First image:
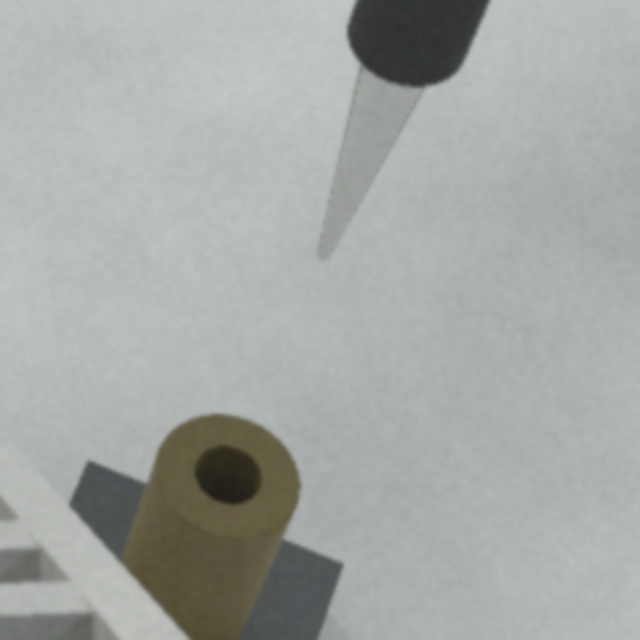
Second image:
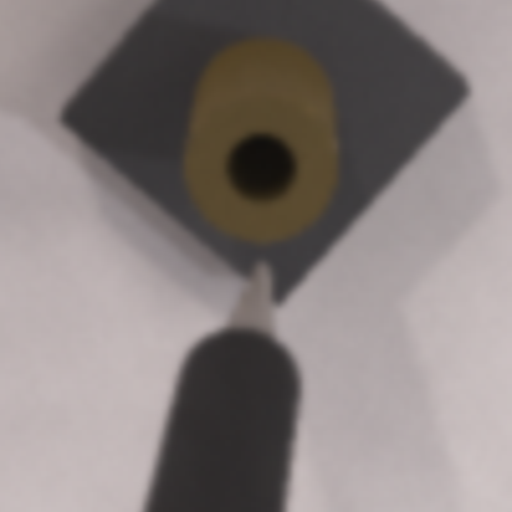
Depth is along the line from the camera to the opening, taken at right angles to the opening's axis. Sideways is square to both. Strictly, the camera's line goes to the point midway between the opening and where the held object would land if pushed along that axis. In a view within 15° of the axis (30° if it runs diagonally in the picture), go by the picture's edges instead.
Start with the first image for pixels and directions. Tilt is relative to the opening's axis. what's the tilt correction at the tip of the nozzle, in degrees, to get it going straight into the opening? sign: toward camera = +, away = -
+4°
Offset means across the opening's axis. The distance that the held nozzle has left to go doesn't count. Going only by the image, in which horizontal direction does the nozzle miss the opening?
Rightward
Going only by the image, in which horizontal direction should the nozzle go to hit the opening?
Leftward
